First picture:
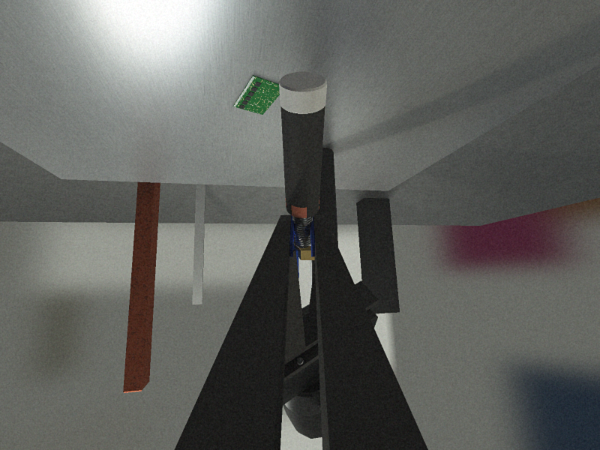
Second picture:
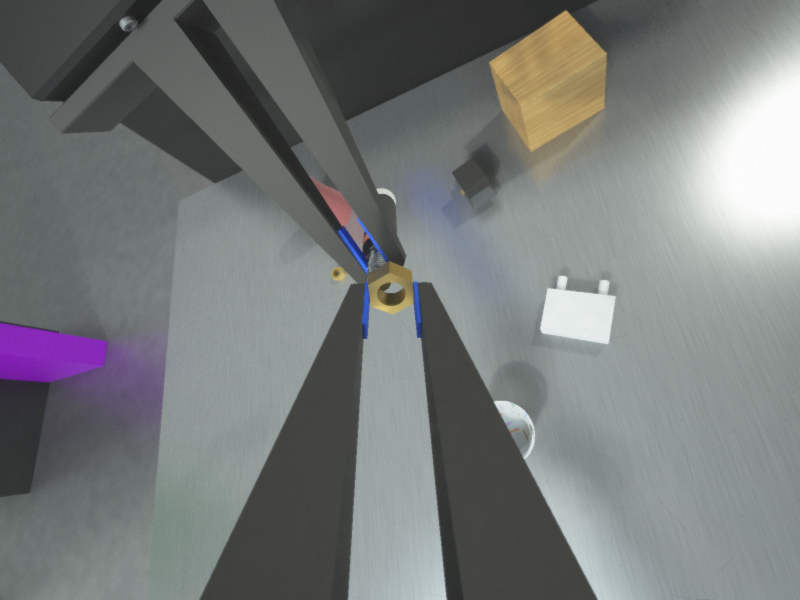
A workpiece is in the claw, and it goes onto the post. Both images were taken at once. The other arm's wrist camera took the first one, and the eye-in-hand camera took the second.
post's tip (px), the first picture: (302, 241)
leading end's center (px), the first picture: (309, 238)
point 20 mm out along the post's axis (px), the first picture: (302, 264)
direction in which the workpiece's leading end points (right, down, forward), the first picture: [0.00, -0.69, -0.72]
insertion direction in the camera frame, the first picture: [0.00, -0.69, -0.72]
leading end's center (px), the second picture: (391, 281)
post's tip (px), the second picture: (379, 282)
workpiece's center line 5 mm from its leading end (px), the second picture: (391, 289)
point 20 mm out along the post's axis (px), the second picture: (378, 313)
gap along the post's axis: 0.1 mm
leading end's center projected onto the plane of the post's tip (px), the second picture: (391, 281)
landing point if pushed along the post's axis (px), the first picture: (309, 238)
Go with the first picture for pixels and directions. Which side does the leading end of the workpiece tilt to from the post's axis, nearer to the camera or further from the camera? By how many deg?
0°
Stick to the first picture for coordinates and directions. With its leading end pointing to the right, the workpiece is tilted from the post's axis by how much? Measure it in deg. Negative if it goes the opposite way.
0
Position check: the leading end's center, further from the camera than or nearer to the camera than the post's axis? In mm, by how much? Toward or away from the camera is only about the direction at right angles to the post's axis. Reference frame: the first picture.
further, 2.4 mm
